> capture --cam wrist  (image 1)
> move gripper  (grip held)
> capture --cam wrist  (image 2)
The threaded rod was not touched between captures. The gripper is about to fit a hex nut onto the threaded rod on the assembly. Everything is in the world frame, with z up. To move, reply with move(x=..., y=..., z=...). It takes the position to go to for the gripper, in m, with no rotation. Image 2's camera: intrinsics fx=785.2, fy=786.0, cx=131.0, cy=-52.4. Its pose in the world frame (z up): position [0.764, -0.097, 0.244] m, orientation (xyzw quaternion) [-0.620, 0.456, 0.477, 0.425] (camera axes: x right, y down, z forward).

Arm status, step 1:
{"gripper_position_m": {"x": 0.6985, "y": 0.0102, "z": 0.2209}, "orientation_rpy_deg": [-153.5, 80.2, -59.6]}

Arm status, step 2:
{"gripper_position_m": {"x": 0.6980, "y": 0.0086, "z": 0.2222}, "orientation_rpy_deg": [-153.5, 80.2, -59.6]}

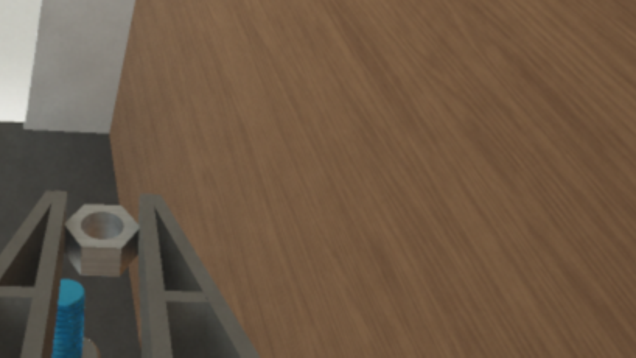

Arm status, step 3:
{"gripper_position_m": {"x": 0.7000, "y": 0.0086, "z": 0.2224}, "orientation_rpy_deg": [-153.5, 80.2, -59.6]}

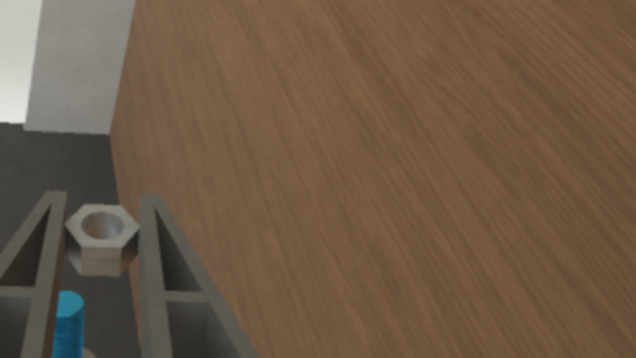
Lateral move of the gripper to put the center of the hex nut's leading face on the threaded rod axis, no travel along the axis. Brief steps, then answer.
Now at {"x": 0.7000, "y": 0.0086, "z": 0.2224}
Move by {"x": -0.0004, "y": 0.0012, "z": 0.0050}
x: 0.7000 - 0.0004 = 0.6996
y: 0.0086 + 0.0012 = 0.0098
z: 0.2224 + 0.0050 = 0.2274
=> move(x=0.6996, y=0.0098, z=0.2274)
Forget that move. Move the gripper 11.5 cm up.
move(x=0.7000, y=0.0086, z=0.3374)
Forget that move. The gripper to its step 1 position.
move(x=0.6985, y=0.0102, z=0.2209)
